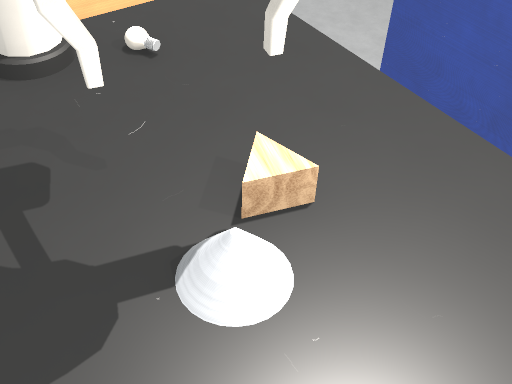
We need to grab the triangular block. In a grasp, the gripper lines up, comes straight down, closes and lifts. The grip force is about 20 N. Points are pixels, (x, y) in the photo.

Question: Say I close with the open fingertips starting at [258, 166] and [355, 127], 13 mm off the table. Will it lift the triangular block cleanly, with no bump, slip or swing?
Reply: No
